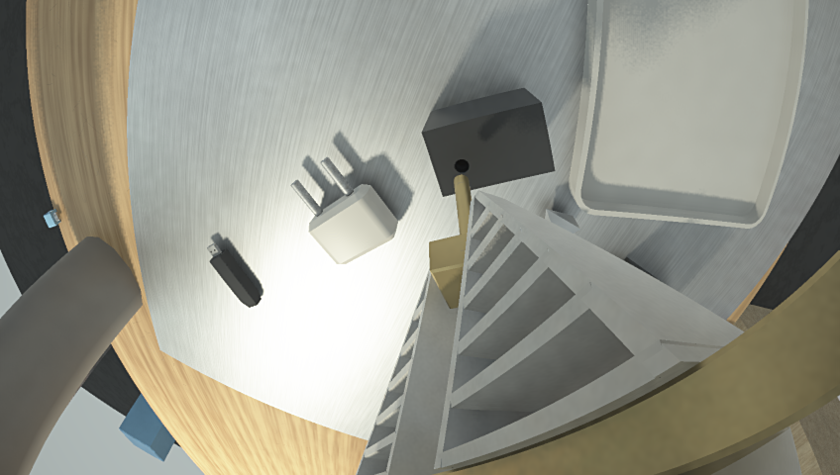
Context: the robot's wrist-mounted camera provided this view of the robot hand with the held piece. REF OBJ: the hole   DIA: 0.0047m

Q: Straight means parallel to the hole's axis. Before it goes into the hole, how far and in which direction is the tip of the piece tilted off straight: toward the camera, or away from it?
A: 15° toward the camera
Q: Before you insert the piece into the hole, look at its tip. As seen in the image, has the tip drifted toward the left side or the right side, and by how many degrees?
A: The left side, 6 degrees
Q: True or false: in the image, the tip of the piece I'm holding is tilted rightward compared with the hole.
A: False
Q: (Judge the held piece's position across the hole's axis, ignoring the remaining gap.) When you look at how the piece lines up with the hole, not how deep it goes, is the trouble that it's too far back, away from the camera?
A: Yes
